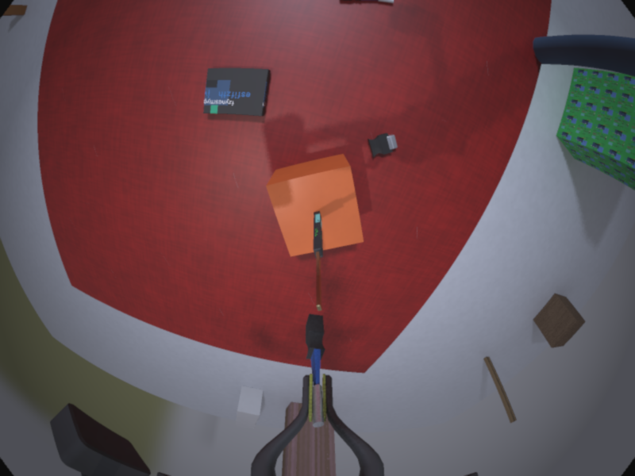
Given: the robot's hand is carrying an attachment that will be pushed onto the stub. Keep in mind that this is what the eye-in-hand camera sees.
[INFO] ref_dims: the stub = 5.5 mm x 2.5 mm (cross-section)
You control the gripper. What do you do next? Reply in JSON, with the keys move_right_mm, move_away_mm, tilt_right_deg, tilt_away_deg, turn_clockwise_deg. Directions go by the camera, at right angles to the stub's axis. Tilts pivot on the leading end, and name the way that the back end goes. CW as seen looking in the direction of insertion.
{"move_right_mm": 3.2, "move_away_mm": -2.0, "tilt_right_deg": -2, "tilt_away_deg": 6, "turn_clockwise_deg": -26}

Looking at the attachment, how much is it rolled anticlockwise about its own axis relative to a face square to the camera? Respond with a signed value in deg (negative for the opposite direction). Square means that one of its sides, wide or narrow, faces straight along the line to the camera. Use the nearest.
-13

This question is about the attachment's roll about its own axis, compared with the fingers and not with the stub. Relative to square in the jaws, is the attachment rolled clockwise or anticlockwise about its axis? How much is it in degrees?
Clockwise, 12 deg
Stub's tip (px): (319, 308)
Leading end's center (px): (314, 320)
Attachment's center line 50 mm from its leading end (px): (316, 389)
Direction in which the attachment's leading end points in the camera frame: [-0.04, -0.43, 0.90]
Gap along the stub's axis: 9 mm
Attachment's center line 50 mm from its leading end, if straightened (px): (313, 393)
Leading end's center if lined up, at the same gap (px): (319, 318)
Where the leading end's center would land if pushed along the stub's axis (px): (314, 310)
